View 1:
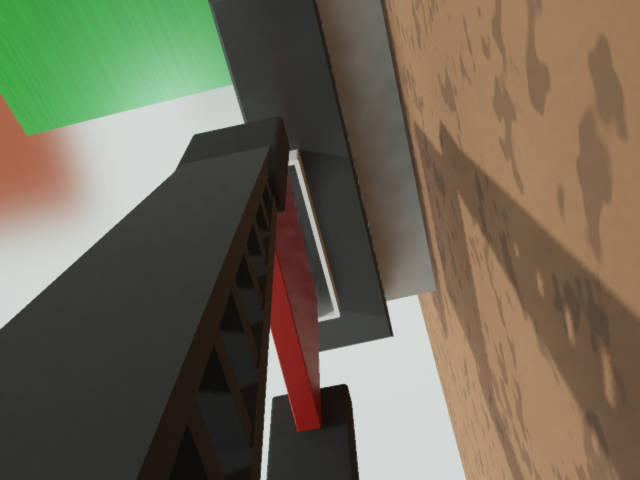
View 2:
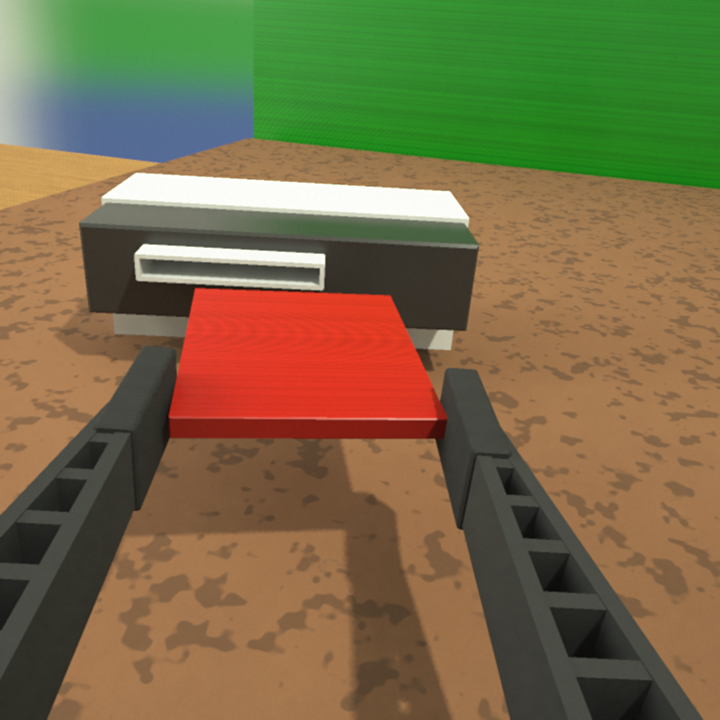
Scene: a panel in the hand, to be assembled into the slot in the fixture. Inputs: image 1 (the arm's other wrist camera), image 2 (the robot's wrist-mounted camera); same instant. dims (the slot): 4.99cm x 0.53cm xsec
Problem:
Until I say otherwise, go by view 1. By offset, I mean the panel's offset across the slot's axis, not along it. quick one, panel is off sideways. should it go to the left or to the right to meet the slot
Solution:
to the right
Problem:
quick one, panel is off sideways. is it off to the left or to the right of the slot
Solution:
to the left
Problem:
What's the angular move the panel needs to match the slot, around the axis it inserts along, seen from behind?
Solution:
2 degrees counterclockwise
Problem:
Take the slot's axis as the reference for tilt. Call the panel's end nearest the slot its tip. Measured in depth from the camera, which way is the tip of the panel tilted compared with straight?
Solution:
Away from the camera
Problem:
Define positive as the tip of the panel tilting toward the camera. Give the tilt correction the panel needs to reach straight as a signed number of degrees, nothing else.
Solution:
6
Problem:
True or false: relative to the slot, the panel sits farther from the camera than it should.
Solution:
False
